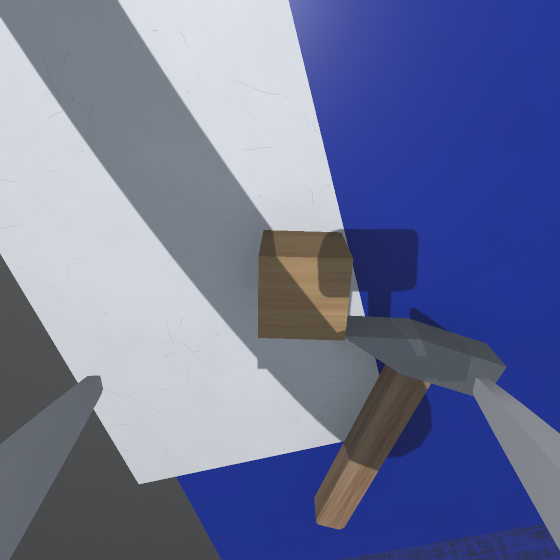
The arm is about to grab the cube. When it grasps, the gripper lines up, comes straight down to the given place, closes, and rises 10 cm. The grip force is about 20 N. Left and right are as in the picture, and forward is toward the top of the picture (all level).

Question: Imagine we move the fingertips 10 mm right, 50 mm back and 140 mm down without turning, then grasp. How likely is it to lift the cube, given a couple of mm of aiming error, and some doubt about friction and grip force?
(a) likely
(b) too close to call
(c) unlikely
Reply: a
